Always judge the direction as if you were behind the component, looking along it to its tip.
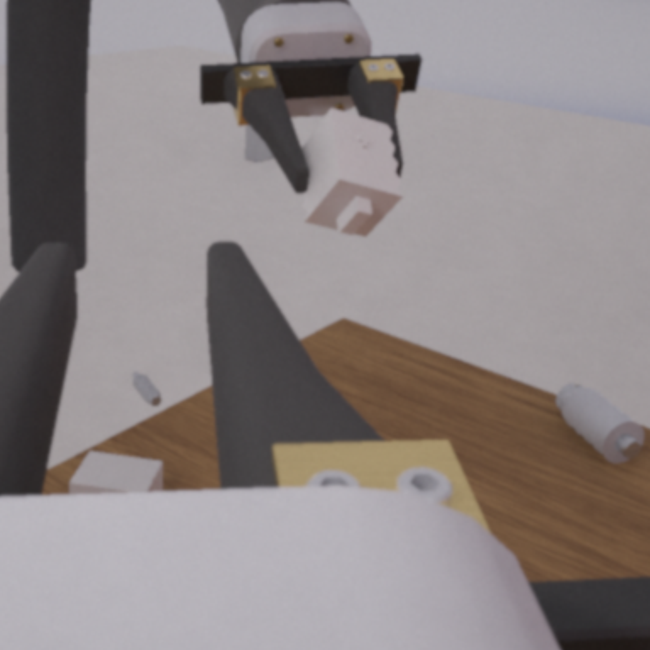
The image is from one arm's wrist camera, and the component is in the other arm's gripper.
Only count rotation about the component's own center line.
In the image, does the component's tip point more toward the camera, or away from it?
toward
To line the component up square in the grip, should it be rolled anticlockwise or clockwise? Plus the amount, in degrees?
clockwise, 20°
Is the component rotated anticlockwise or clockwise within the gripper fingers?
anticlockwise
